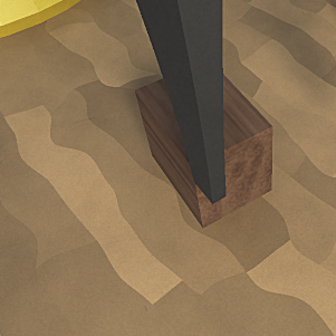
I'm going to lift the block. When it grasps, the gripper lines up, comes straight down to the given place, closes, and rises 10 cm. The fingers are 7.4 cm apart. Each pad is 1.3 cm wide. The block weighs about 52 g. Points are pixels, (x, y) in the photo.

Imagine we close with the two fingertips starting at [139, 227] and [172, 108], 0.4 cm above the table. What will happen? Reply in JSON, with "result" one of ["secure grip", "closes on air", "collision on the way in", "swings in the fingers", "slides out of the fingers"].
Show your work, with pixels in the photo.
Way in: clear.
The fingers overlap it by 4.1 cm from their tips.
They meet a corner or a slope.
That's too steep for friction to hold.
Answer: {"result": "slides out of the fingers"}
